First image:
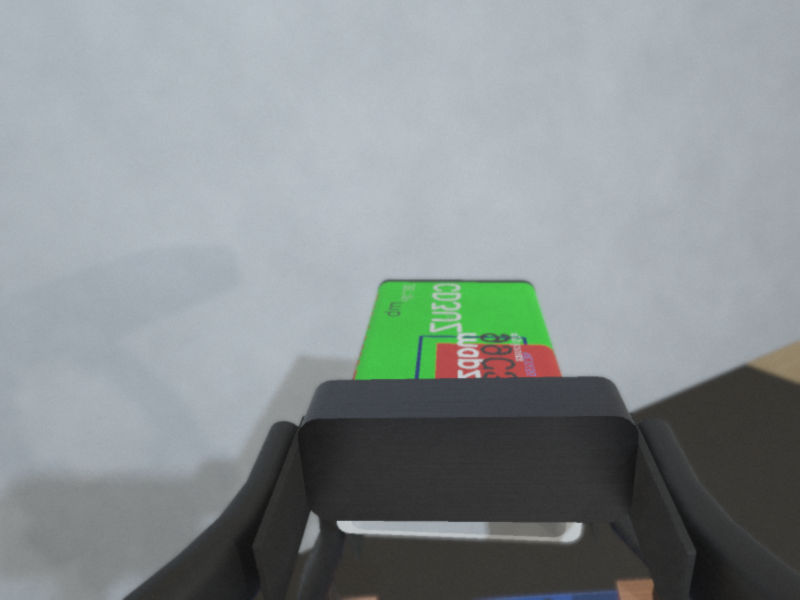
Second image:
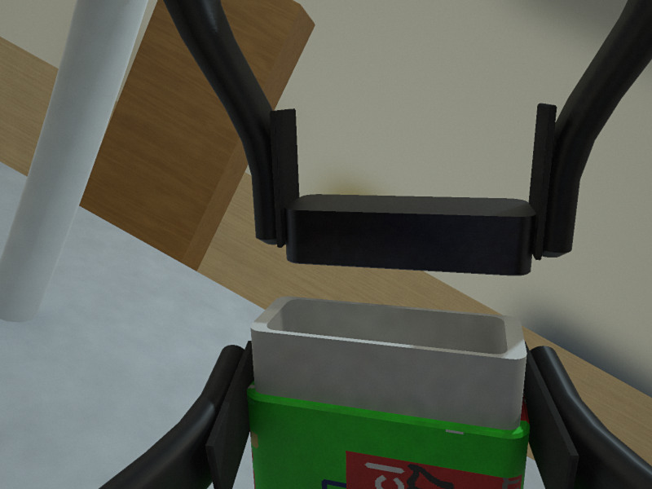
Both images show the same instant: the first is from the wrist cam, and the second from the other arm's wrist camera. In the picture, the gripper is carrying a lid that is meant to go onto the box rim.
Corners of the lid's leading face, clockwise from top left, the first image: (311, 379), (620, 374), (611, 474), (323, 474)
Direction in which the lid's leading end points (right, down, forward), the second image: [0.02, 0.96, 0.27]
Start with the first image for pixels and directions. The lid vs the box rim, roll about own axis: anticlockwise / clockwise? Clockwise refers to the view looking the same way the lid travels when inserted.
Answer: Anticlockwise
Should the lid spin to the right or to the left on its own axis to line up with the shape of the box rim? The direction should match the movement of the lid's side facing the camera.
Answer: Right
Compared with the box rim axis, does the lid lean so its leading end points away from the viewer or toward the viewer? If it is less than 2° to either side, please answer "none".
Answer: none
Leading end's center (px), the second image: (404, 256)
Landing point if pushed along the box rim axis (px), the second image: (404, 282)
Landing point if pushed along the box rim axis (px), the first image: (462, 407)
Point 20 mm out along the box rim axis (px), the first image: (458, 574)
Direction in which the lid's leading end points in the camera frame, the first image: [0.08, -0.39, 0.92]
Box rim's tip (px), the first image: (457, 503)
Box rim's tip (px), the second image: (384, 323)
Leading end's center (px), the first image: (463, 427)
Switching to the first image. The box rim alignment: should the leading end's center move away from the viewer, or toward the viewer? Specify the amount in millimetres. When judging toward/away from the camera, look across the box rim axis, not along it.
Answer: 26.1 mm away
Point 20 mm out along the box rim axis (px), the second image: (385, 234)
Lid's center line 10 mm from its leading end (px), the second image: (405, 218)
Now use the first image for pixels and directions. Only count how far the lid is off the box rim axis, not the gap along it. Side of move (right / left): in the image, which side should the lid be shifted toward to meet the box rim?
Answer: Left
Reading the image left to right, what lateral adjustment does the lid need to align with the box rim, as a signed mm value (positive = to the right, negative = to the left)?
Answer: -1.5 mm
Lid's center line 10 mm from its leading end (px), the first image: (464, 458)
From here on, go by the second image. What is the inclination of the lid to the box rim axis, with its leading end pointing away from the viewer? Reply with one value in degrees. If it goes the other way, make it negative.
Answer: -1
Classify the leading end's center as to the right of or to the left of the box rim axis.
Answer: Right
